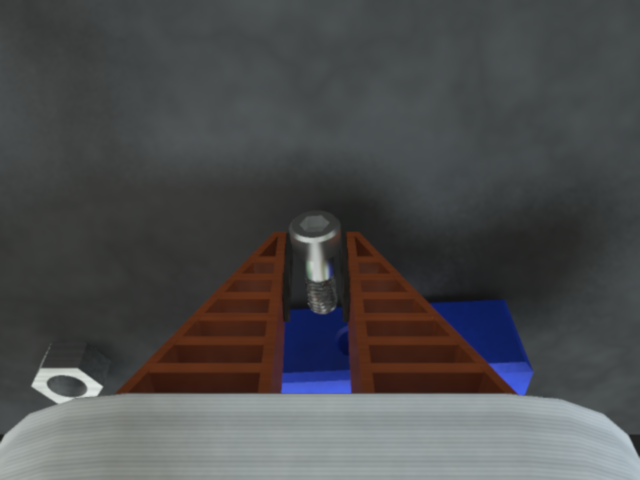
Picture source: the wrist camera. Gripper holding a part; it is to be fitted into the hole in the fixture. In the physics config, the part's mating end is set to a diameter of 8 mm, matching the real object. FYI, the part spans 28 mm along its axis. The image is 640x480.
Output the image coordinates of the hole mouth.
[355, 340]

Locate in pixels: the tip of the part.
[323, 303]

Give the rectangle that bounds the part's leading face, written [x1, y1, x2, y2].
[309, 293, 337, 314]

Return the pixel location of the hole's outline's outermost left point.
[337, 341]

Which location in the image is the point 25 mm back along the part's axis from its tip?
[315, 231]

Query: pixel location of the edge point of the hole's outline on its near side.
[355, 354]

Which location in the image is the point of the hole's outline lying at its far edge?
[354, 327]

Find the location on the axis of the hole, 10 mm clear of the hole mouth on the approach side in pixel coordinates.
[355, 317]

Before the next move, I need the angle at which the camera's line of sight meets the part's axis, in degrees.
44°

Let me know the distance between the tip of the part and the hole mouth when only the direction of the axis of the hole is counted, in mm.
10 mm

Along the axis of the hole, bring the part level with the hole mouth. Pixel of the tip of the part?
[324, 328]

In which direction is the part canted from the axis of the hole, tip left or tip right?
Right

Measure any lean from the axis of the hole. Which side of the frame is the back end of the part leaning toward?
Left

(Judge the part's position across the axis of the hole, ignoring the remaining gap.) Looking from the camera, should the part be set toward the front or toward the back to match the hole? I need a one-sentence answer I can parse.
It should be set toward the front.

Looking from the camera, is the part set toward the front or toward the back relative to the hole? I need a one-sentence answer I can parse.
It is set toward the back.

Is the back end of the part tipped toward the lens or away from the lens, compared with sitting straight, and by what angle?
Away from the lens, 2°

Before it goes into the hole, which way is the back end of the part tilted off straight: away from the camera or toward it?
The back end is tilted 2° away from the camera.
